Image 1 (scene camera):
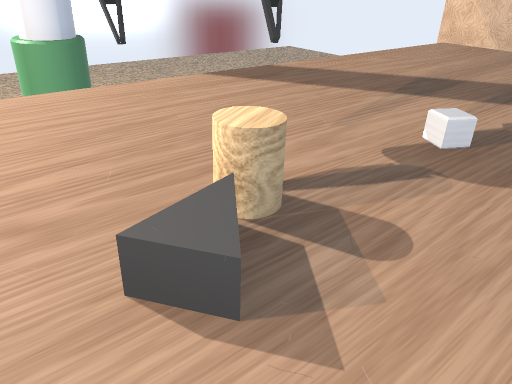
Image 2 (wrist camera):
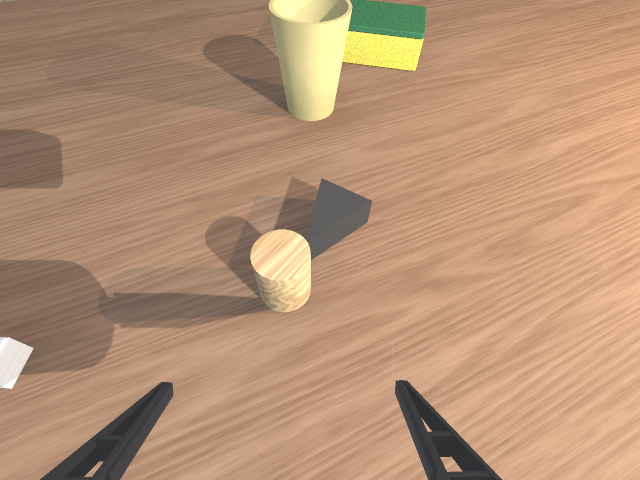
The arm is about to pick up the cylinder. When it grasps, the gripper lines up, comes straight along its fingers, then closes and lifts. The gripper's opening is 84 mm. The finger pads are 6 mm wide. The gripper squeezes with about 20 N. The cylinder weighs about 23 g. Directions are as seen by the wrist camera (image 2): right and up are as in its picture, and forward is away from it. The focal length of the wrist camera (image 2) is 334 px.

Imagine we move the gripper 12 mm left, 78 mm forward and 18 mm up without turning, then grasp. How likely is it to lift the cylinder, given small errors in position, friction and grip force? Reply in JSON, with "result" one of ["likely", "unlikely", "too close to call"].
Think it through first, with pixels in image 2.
Open fingertips: (209, 301) and (346, 301)
Their height above the table: 12 mm
Way in: clear.
The fingers overlap it by 5 mm from their tips.
They only catch its edge, so the first finger pushes it aside.
Answer: {"result": "unlikely"}
